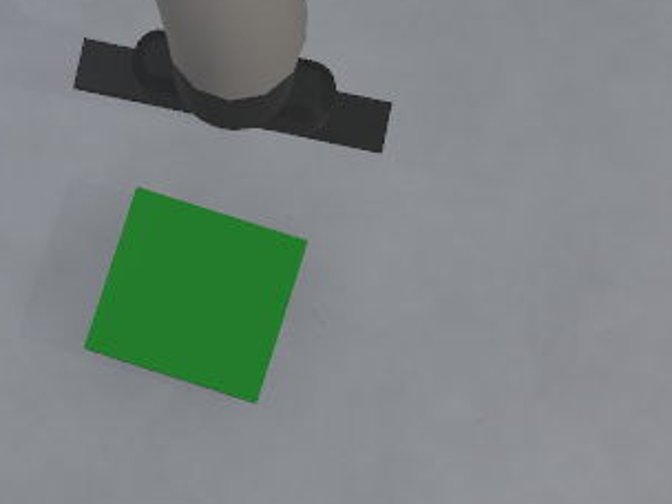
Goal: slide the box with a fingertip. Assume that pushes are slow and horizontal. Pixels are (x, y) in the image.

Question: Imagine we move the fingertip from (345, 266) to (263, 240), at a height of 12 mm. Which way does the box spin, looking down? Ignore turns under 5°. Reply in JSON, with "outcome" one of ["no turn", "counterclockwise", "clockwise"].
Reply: {"outcome": "counterclockwise"}
